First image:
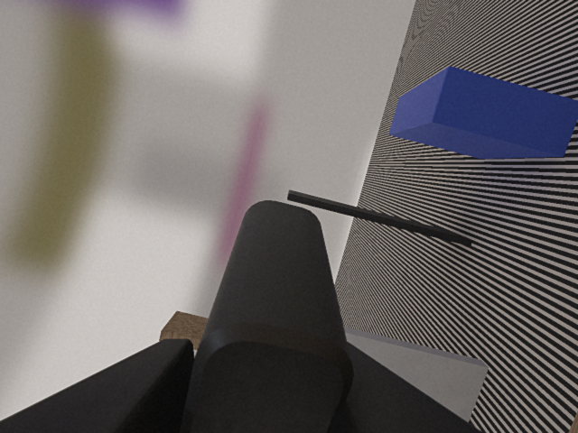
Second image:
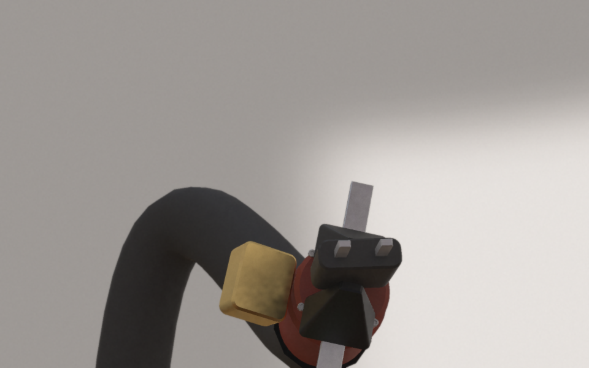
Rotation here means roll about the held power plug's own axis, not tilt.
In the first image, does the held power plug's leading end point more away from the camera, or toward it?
Away
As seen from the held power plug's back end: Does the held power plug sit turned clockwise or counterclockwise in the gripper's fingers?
Clockwise
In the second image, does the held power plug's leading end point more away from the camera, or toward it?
Toward
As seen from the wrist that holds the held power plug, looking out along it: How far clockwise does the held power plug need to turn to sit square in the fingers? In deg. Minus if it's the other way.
-14
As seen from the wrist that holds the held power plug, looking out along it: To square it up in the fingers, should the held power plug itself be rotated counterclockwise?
Yes
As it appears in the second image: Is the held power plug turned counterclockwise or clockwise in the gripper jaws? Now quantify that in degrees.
Counterclockwise, 14 degrees
